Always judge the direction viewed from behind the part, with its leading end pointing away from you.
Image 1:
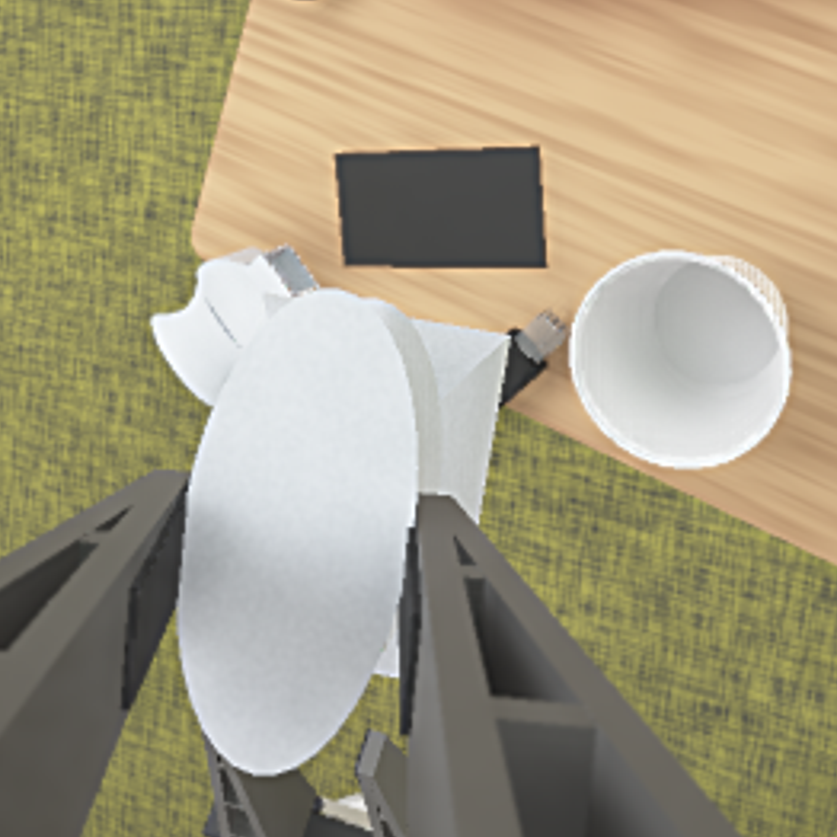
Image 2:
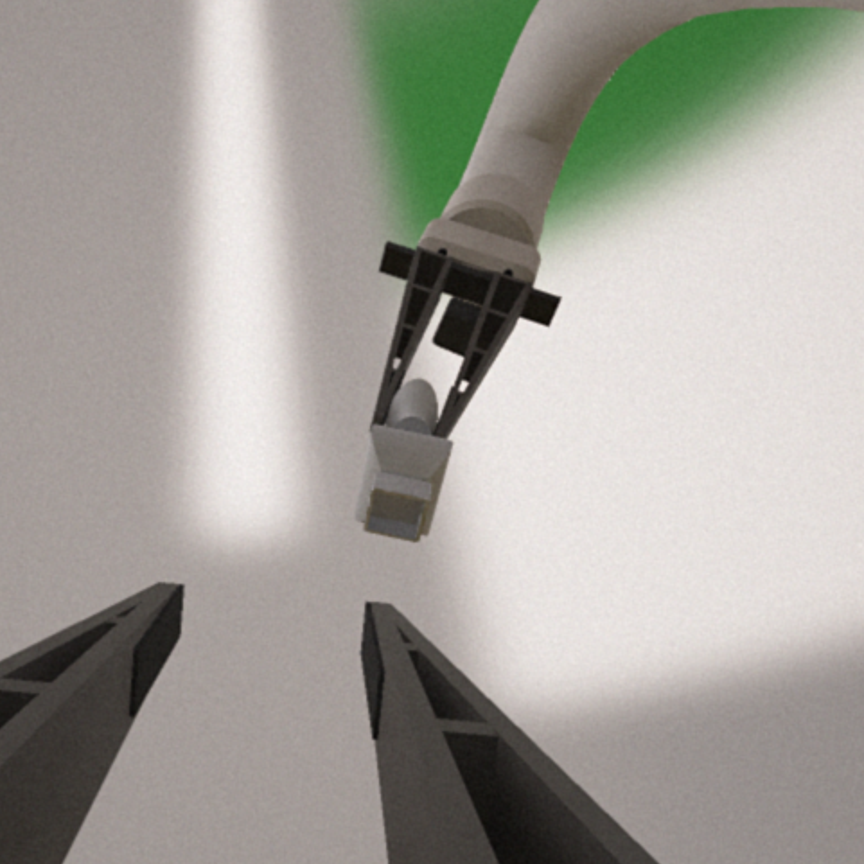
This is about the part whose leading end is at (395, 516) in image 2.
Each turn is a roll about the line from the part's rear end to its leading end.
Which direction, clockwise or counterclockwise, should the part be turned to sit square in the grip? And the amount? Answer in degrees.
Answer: 5 degrees counterclockwise

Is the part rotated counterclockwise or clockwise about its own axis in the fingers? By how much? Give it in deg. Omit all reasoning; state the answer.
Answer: 5 degrees clockwise
